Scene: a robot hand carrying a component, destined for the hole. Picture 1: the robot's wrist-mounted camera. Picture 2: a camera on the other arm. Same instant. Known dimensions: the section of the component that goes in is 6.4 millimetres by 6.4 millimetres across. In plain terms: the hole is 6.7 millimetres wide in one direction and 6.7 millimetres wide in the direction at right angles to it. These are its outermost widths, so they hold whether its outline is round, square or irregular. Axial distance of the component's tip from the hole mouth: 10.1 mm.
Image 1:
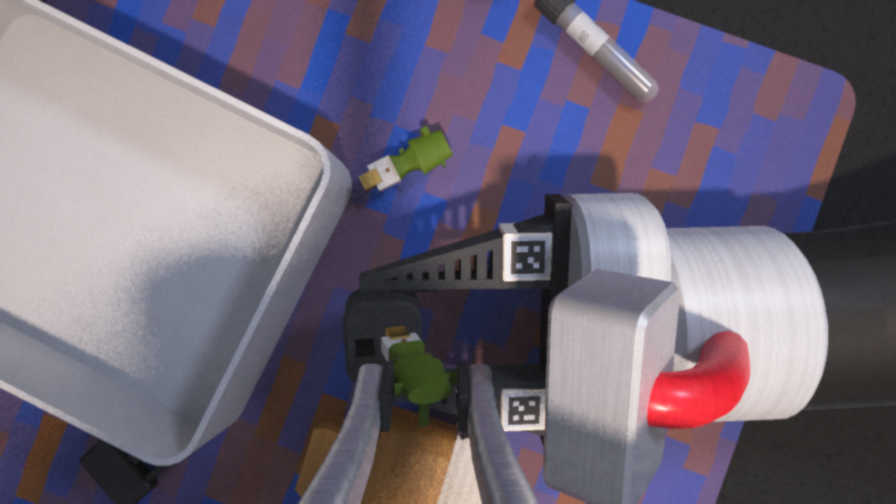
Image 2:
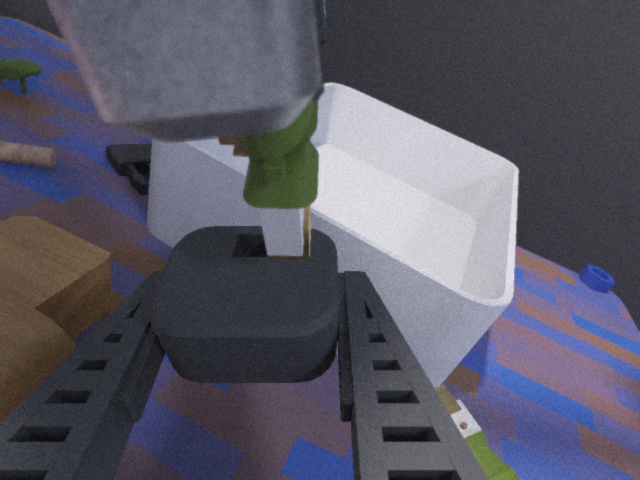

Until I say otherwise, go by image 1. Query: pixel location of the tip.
(394, 335)

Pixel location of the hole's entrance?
(364, 347)

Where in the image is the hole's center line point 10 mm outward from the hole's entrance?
(363, 360)

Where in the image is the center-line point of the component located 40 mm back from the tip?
(430, 393)

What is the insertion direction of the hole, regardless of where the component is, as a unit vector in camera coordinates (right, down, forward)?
[-0.10, -0.28, 0.95]

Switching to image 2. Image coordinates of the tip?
(290, 243)

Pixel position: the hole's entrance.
(252, 244)

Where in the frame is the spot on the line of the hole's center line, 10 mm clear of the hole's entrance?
(246, 203)

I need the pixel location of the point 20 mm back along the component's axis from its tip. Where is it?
(279, 143)

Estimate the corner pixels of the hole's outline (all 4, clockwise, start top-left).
(238, 233), (271, 233), (267, 256), (232, 256)

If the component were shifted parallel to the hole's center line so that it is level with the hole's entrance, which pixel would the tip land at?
(293, 286)

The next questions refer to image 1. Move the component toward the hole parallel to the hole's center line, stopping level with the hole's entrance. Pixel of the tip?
(394, 323)

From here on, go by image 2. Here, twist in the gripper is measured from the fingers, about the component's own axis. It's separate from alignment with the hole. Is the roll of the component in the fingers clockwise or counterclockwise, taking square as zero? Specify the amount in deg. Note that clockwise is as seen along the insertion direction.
0°

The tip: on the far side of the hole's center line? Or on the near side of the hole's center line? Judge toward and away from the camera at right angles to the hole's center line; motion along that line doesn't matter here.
Near side

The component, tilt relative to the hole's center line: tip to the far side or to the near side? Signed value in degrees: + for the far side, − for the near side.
13

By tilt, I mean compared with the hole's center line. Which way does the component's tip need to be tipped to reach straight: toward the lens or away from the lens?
Toward the lens, by 13°.

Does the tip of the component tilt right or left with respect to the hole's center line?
Right

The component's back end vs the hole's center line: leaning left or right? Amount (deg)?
Left, 2°

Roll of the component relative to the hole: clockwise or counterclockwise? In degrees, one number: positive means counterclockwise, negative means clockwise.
-1

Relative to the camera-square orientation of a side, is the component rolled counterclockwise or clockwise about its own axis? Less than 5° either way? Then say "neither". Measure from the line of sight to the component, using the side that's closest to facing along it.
Clockwise

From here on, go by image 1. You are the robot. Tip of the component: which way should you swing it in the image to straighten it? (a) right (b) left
a
